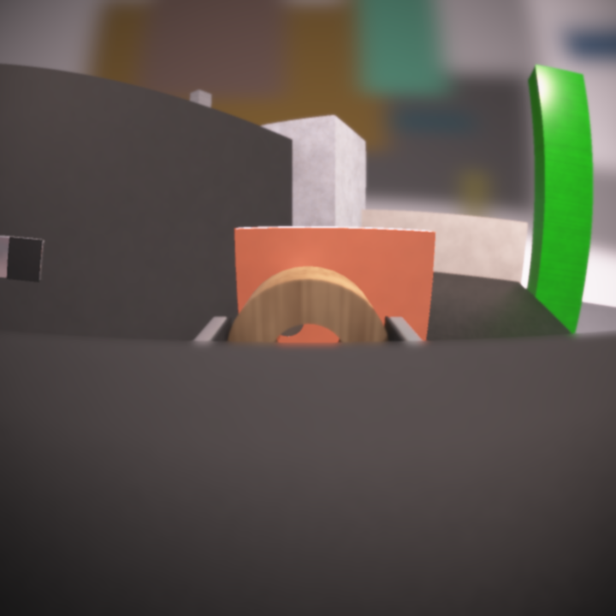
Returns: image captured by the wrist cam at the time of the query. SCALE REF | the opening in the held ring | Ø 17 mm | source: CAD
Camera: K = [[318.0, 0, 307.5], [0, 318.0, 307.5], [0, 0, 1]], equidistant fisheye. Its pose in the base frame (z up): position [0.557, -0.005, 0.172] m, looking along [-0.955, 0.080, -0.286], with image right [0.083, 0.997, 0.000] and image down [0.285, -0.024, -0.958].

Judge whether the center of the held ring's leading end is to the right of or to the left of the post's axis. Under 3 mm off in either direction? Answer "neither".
Right
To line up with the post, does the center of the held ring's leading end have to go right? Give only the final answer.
No
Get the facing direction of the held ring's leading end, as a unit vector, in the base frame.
[-1.00, 0.08, 0.00]
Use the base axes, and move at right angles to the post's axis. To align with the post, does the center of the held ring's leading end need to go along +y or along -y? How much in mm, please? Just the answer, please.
-y, 6.1 mm
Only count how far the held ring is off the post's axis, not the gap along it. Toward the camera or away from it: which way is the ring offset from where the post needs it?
Toward
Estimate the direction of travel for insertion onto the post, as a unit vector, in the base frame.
[-1.00, 0.08, 0.00]
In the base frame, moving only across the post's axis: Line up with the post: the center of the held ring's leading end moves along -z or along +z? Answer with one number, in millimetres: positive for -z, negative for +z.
0.0
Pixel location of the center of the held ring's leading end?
(307, 333)
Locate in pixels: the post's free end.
(287, 320)
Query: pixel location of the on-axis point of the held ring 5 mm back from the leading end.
(307, 340)
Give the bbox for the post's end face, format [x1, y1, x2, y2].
[270, 304, 304, 336]
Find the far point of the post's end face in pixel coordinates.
(286, 336)
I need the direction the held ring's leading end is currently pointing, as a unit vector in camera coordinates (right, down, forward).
[0.00, -0.29, 0.96]
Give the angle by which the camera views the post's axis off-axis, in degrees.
19 deg
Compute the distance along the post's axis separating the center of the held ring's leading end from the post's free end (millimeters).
10.8 mm
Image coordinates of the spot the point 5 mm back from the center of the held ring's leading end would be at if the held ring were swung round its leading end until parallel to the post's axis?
(307, 340)
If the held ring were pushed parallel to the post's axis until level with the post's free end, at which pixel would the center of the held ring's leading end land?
(307, 320)
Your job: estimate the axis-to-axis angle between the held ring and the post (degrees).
0 deg
